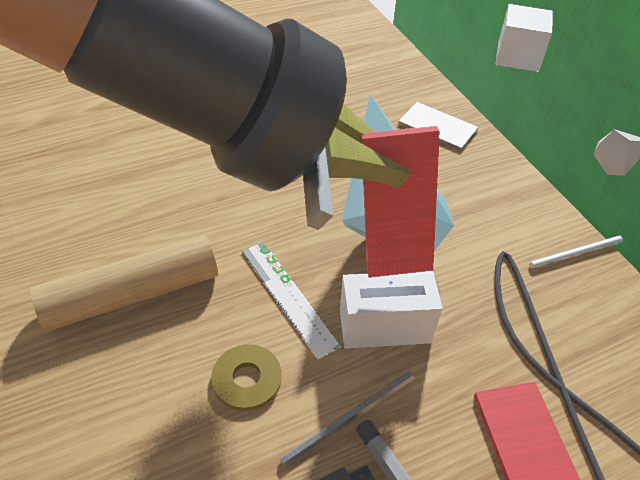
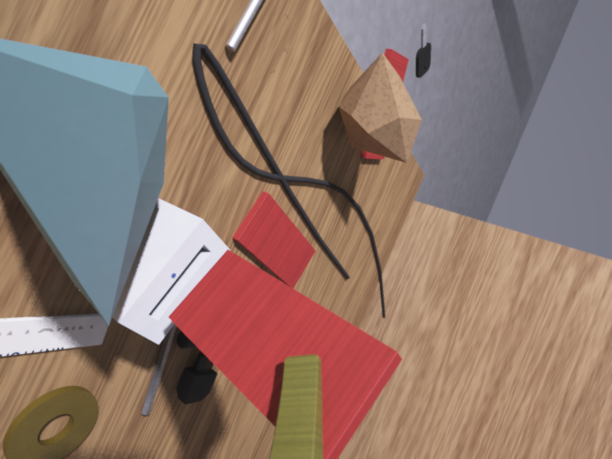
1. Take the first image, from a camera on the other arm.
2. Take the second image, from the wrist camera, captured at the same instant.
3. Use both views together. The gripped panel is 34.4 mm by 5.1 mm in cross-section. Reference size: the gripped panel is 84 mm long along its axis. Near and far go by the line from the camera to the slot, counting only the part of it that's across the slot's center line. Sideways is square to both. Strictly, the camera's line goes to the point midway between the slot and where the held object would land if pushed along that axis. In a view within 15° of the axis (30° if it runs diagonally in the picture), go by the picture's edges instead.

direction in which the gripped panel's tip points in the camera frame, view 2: [-0.67, -0.29, 0.69]
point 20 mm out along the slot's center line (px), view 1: (397, 269)
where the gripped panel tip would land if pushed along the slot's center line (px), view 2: (181, 272)
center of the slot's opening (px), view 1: (392, 291)
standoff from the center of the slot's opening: 1.34 cm
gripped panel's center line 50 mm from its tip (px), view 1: (400, 194)
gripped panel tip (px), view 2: (202, 285)
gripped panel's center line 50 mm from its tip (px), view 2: (280, 346)
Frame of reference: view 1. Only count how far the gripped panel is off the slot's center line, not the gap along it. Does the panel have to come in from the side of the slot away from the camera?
Yes
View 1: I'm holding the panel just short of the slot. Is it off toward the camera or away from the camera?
It's off away from the camera.
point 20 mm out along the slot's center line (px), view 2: (212, 301)
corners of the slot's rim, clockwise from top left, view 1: (359, 288), (423, 285), (426, 294), (360, 298)
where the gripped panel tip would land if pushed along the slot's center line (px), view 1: (397, 286)
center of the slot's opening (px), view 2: (181, 281)
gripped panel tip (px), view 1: (400, 271)
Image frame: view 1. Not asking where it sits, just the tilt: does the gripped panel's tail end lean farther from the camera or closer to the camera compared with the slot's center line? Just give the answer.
farther
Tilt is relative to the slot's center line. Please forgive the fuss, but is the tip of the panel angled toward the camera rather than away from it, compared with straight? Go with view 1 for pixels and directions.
Yes
